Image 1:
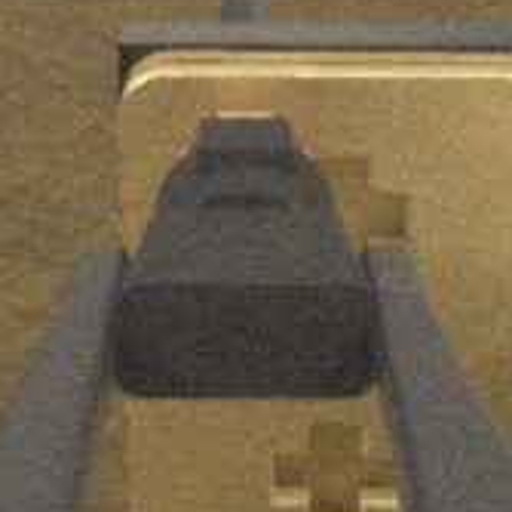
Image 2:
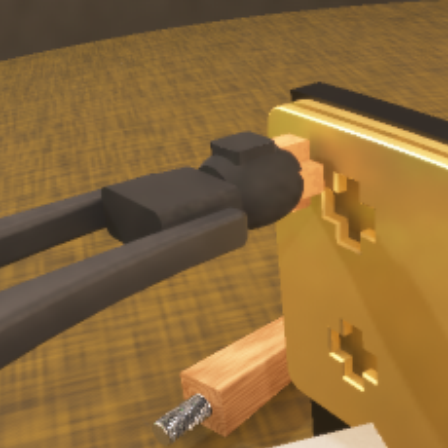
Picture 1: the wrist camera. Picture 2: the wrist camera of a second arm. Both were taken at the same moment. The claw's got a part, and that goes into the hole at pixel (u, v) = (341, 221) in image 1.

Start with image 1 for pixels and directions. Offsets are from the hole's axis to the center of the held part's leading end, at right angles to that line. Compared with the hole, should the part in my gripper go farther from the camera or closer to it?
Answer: It should go farther from the camera.
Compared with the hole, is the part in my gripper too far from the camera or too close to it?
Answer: It's too close to the camera.
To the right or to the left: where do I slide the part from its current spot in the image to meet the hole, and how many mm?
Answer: To the right, 13.1 mm
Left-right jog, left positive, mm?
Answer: -13.1 mm
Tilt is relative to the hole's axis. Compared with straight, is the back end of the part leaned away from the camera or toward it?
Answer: Toward the camera
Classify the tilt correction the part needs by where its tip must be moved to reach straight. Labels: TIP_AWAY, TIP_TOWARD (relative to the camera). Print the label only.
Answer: TIP_TOWARD
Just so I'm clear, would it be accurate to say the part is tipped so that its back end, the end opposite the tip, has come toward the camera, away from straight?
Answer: Yes
